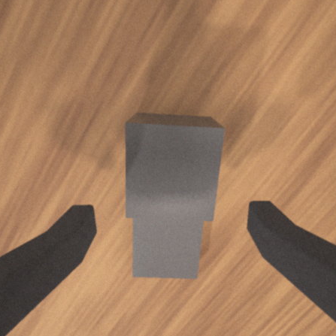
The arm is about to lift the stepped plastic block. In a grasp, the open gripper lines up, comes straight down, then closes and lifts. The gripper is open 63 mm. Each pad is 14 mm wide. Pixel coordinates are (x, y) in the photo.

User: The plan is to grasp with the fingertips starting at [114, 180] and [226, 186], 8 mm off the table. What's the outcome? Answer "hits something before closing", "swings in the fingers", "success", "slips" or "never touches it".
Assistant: success
